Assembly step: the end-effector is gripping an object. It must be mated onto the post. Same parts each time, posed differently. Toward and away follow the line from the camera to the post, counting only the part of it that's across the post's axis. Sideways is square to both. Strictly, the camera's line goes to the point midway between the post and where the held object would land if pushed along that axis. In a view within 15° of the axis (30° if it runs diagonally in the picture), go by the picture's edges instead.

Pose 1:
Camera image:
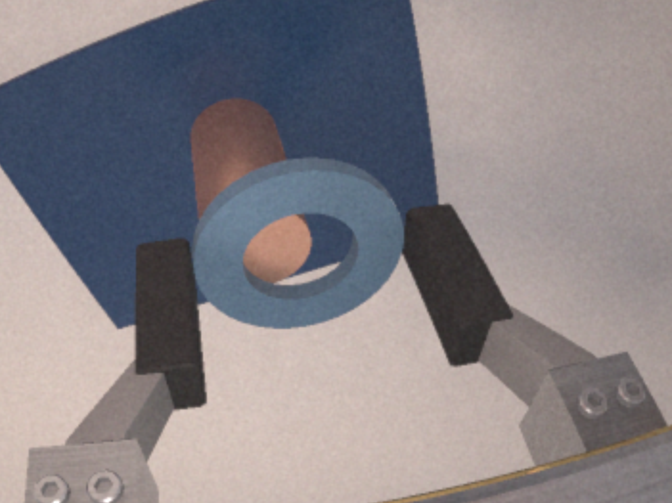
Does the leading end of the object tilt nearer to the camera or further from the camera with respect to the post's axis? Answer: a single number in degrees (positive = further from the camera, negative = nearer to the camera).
0.0
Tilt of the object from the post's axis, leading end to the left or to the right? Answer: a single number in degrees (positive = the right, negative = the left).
0.0
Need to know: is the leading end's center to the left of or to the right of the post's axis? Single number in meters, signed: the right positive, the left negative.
0.0087

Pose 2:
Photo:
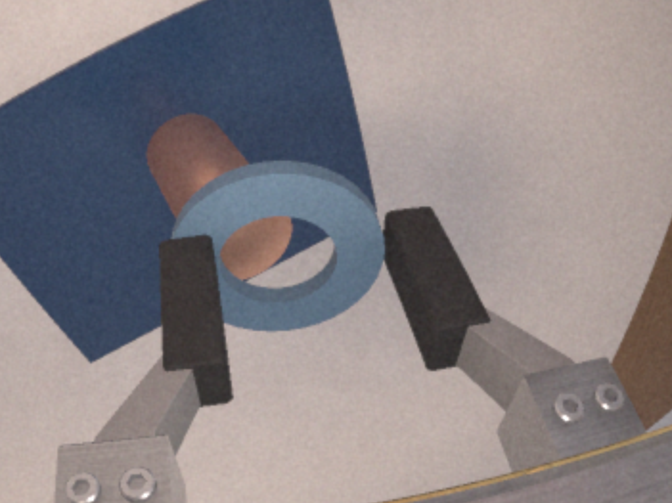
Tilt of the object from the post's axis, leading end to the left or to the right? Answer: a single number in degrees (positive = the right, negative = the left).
19.9
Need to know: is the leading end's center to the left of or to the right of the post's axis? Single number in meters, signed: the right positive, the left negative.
0.0050

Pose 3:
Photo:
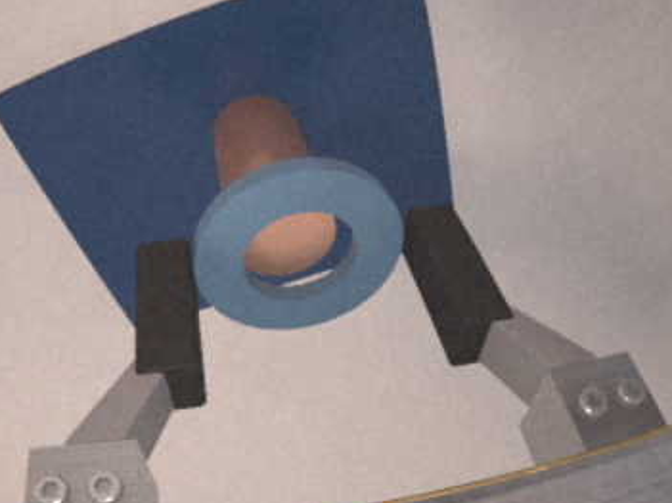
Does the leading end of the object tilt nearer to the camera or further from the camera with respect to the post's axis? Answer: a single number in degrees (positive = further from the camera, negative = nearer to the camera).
-1.7
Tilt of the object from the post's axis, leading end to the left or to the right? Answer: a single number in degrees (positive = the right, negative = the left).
-1.0
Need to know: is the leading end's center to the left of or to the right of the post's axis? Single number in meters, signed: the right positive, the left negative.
0.0024

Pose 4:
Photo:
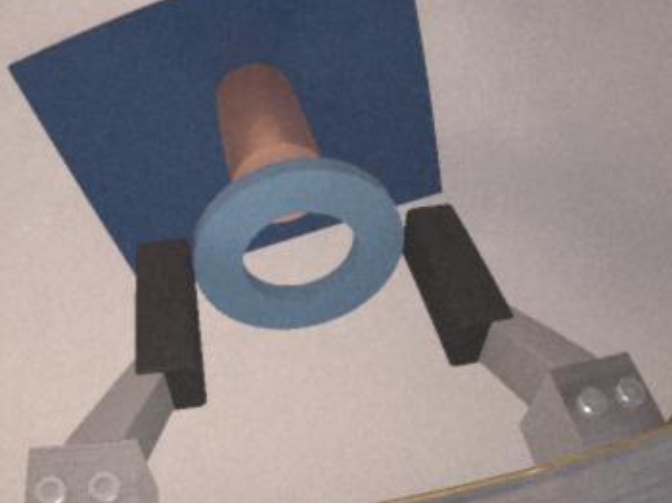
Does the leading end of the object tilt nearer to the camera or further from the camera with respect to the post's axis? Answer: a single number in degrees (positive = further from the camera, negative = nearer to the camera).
0.0
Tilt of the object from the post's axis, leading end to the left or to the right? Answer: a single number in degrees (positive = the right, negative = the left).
0.0
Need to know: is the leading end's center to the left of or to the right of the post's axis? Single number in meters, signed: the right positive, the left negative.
0.0000

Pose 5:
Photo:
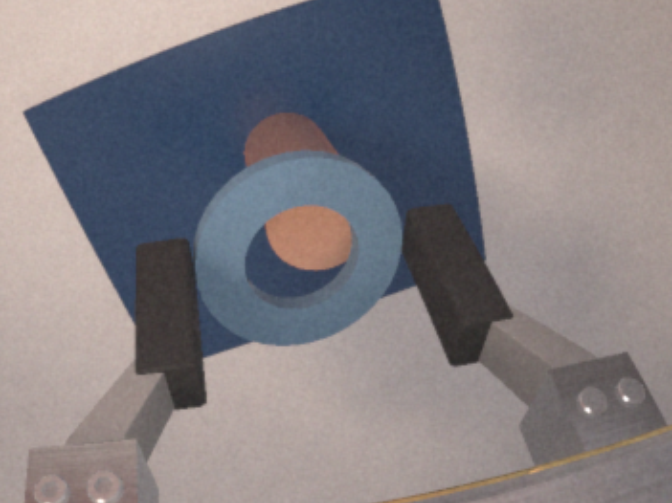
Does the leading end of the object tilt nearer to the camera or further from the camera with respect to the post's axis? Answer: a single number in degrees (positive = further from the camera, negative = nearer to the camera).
-2.2
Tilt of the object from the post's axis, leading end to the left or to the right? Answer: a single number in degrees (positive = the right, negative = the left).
-4.6
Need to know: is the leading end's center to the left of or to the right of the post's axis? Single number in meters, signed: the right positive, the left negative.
-0.0069

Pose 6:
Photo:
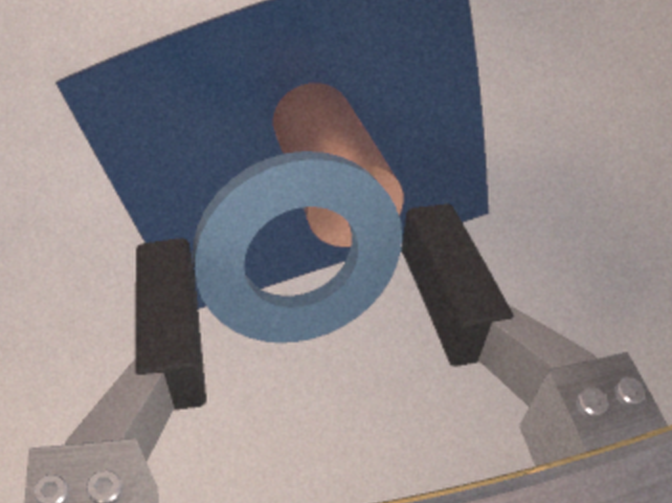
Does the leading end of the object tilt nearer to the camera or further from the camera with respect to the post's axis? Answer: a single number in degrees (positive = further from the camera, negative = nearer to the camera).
6.3
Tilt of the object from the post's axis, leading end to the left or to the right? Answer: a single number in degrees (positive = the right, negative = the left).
-5.7
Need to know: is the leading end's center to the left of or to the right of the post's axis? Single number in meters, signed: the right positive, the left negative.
-0.0160

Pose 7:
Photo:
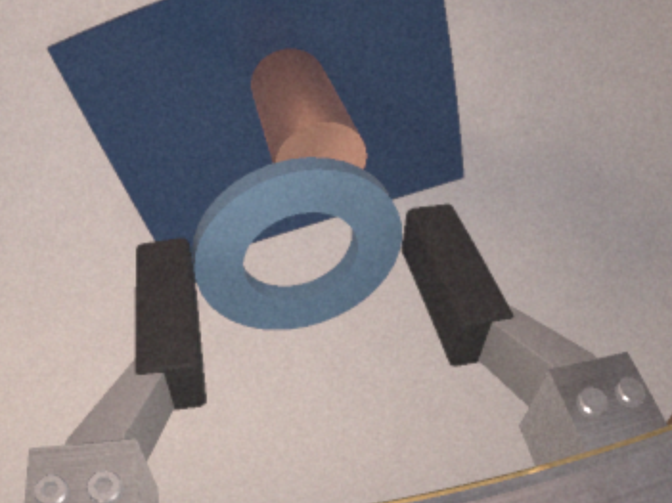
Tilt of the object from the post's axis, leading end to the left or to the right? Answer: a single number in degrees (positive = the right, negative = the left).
-2.9
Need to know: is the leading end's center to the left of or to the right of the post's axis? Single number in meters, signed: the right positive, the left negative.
-0.0118
